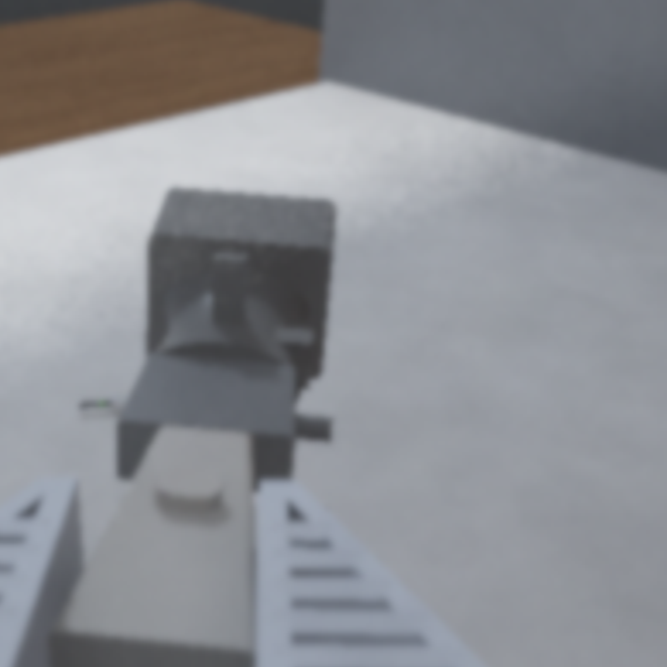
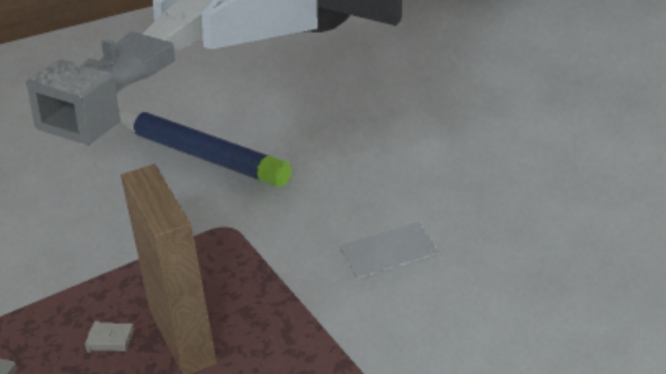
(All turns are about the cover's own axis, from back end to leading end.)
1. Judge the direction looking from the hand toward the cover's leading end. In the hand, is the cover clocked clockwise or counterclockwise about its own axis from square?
Clockwise
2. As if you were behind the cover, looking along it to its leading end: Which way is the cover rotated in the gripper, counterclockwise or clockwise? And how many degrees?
Clockwise, 3°
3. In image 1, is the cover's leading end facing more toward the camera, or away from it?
Away
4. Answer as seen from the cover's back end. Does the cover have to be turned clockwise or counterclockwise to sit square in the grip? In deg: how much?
Counterclockwise, 3°
